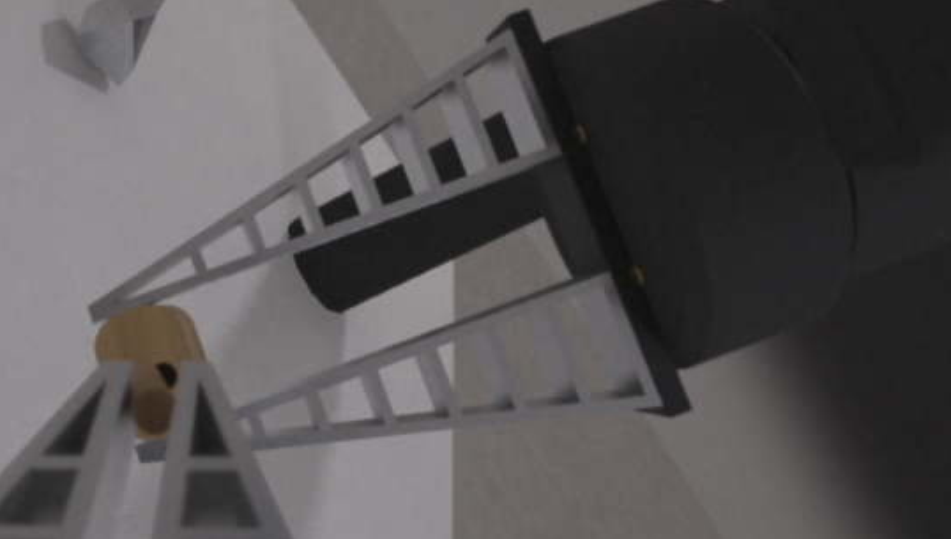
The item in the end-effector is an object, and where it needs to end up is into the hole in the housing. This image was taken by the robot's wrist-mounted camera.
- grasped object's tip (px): [144, 378]
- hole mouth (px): [163, 377]
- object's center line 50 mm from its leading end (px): [151, 401]
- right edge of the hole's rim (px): [177, 377]
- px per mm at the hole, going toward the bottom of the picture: 4.7
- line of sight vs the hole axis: 6 degrees
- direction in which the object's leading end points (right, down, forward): [-0.10, 0.13, 0.99]

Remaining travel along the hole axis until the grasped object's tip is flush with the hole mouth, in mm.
Hard to tell from nearly end-on: roughly 17 to 42 mm. A side view would help.
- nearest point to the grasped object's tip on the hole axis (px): [144, 390]
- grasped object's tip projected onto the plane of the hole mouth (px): [162, 366]
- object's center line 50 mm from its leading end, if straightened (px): [105, 402]

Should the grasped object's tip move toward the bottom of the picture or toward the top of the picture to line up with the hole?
down

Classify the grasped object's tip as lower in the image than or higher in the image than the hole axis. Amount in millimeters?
higher, 2 mm

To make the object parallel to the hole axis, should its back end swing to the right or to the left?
left

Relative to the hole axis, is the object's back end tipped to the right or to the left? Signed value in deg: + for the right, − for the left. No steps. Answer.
+7
